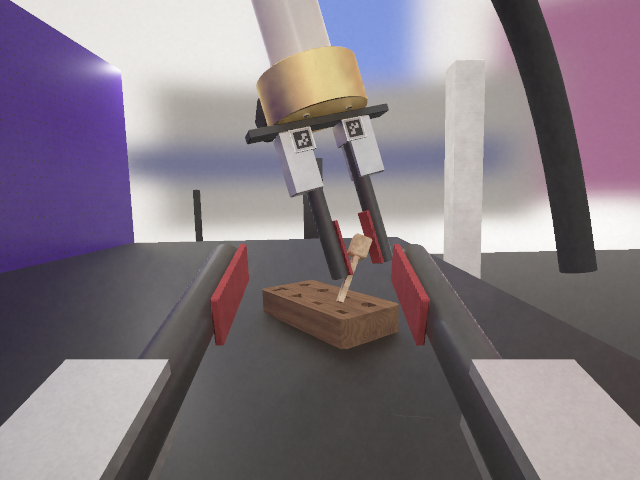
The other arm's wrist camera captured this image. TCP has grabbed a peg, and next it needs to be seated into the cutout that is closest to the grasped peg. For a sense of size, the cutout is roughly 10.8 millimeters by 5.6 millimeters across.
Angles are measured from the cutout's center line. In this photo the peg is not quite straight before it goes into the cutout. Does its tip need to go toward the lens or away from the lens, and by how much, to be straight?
Away from the lens, 22°
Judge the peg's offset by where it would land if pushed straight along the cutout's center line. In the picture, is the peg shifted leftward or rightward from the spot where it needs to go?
It's shifted leftward.
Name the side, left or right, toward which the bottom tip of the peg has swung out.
left
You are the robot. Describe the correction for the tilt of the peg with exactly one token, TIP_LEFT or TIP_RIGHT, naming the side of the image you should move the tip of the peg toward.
TIP_RIGHT
